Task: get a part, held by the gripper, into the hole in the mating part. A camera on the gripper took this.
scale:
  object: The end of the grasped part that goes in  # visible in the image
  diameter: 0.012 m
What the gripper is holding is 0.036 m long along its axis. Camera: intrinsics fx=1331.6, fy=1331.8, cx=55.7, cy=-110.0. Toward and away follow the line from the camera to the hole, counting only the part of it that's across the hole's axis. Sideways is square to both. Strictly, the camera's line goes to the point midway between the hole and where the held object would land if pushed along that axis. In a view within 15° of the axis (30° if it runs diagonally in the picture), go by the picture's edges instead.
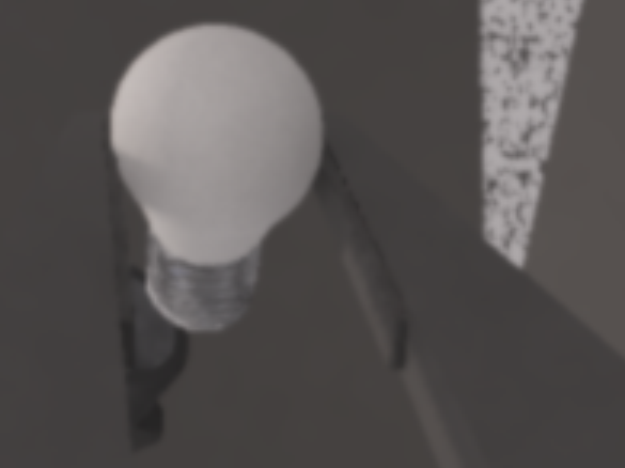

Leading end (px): (199, 287)
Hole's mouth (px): (125, 318)
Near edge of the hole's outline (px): (98, 350)
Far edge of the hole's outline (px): (149, 288)
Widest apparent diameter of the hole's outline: 115 px
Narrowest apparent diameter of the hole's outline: 80 px
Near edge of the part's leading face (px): (176, 325)
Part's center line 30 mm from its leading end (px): (219, 96)
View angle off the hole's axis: 45°
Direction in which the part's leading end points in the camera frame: [0.00, 0.80, 0.60]
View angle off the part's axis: 37°
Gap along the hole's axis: 9.7 mm
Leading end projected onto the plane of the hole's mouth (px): (159, 336)
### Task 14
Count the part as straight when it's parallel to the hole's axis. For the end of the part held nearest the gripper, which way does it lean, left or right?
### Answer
left
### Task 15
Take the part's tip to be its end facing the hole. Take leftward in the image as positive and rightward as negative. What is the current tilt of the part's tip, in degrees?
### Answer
-20°
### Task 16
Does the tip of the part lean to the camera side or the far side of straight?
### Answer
It leans to the far side, by 16°.
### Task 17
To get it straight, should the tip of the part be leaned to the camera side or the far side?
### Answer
Lean it 16° to the camera side.
